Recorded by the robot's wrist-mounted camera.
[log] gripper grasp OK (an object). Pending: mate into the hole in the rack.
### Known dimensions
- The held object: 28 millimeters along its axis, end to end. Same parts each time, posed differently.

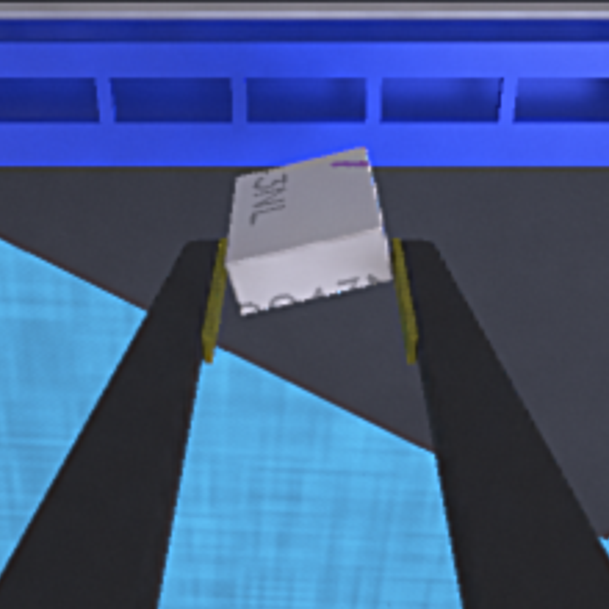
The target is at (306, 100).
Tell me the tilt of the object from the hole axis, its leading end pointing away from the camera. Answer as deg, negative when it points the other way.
+3
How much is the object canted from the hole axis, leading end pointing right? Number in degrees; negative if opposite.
-1
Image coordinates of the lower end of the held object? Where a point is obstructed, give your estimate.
(306, 182)

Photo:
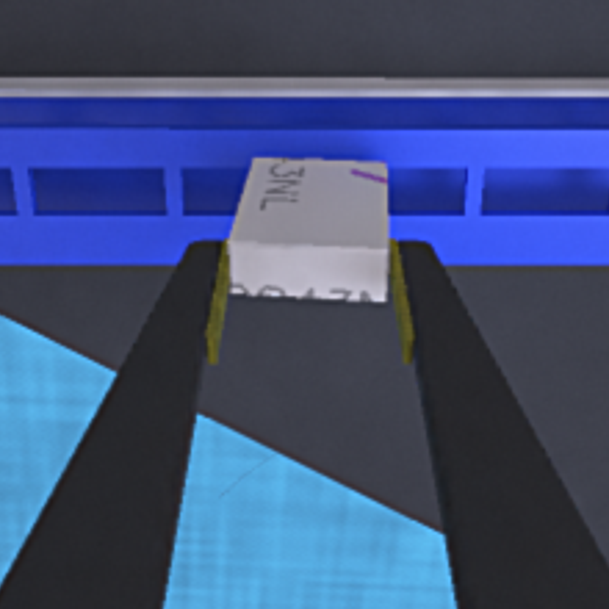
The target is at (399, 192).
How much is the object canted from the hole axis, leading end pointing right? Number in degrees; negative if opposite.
+5
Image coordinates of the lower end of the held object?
(320, 181)

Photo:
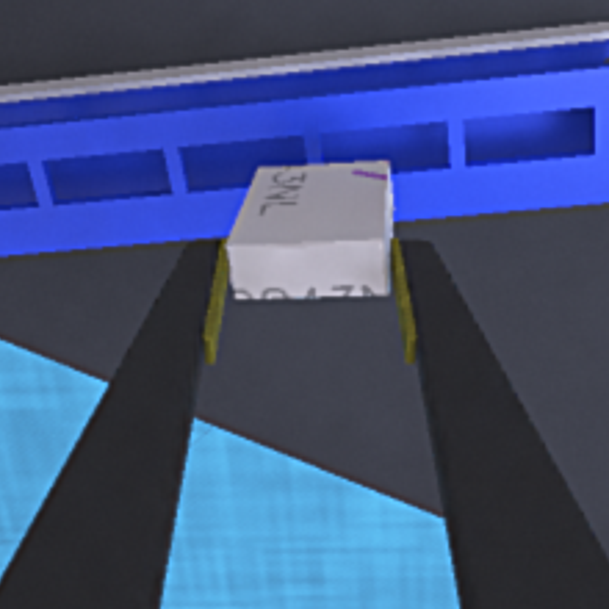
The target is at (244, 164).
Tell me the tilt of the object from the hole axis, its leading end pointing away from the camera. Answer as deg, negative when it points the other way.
+2
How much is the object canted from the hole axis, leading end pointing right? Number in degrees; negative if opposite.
+6
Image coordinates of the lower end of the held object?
(326, 186)

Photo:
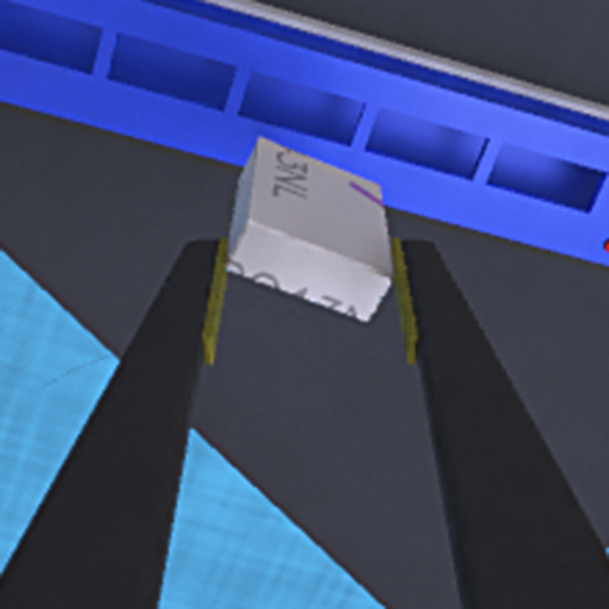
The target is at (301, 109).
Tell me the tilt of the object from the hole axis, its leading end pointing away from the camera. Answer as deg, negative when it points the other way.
-4
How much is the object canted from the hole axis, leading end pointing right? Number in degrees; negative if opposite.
+2
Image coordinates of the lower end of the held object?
(309, 180)

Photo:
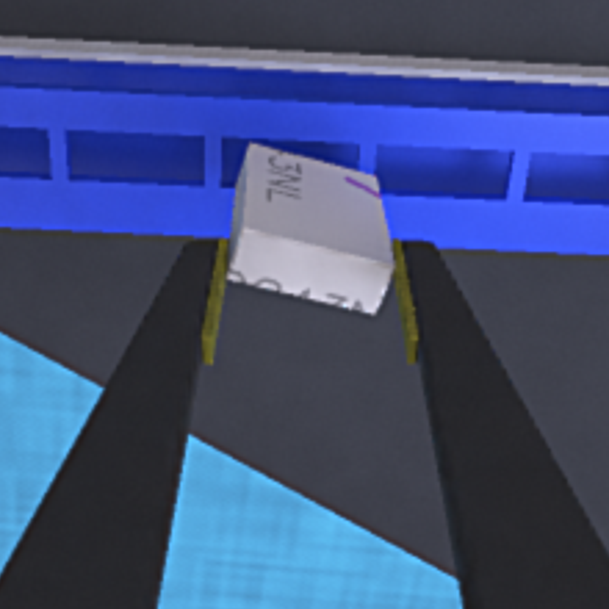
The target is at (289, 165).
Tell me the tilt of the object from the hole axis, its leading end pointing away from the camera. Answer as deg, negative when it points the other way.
0
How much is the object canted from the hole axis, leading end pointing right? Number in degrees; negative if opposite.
-2
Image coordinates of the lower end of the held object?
(305, 180)

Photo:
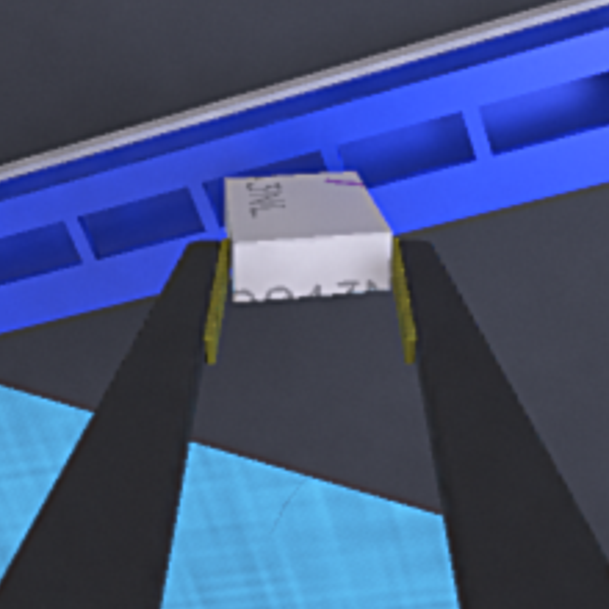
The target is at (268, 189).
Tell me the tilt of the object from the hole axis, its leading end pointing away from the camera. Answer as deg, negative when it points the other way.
+9
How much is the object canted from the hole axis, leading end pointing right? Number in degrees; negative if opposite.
-13
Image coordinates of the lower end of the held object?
(290, 198)
